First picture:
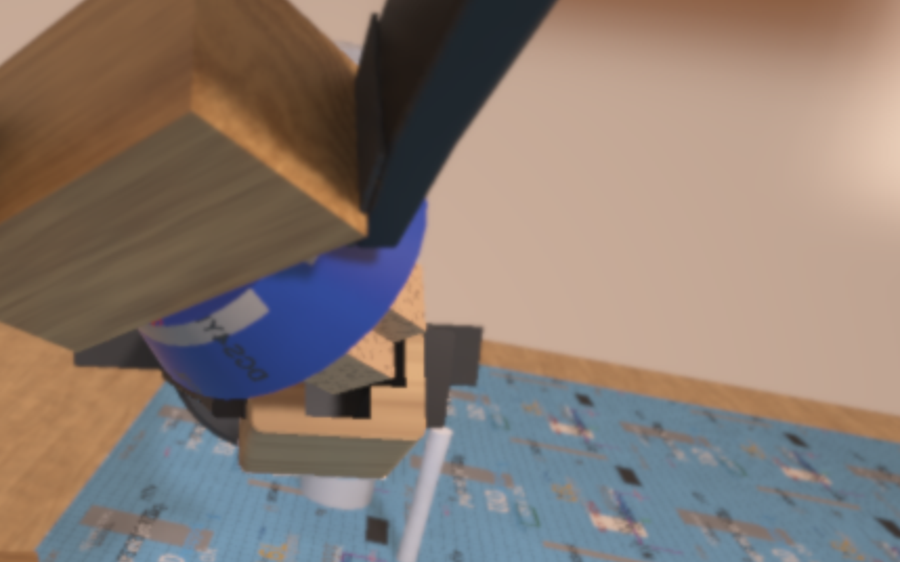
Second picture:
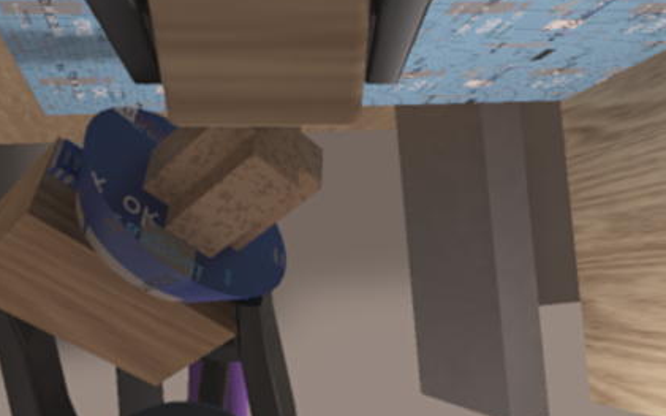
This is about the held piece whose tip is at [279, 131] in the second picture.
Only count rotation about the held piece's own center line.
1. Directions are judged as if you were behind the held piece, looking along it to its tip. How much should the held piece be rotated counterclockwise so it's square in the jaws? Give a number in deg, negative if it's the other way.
0
